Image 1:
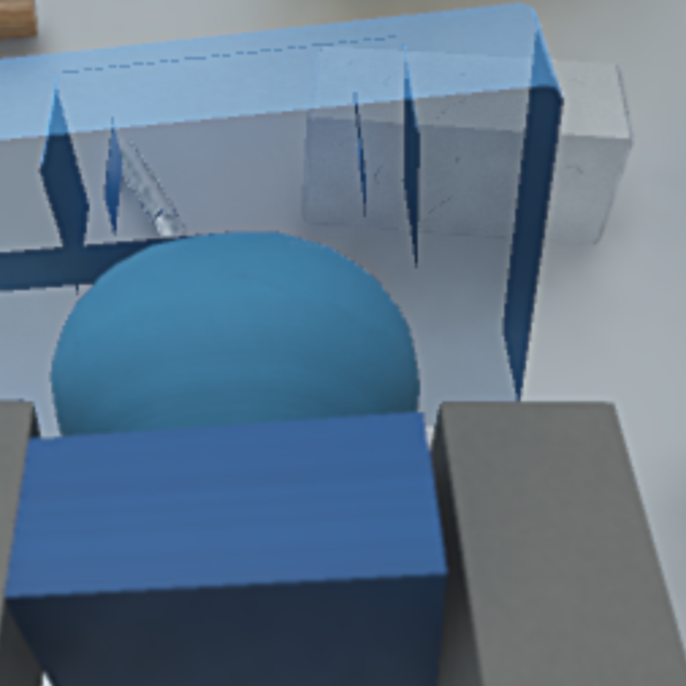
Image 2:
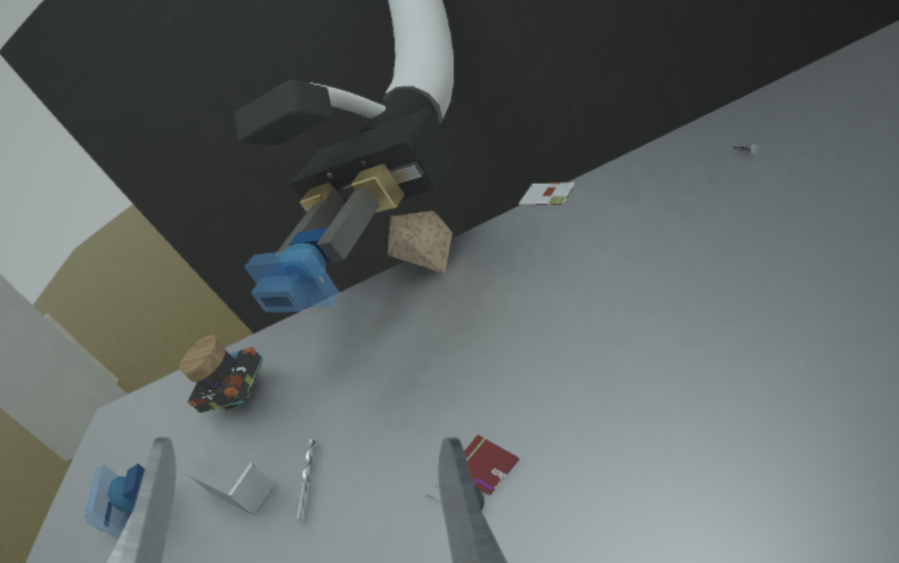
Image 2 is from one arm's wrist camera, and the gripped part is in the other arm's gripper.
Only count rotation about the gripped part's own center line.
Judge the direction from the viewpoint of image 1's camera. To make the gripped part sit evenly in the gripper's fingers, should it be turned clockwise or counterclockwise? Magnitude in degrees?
6° clockwise
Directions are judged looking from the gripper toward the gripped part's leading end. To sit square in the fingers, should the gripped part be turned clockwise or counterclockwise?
Clockwise
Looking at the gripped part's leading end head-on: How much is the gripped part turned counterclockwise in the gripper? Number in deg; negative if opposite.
-6
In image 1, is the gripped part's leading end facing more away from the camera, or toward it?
Away
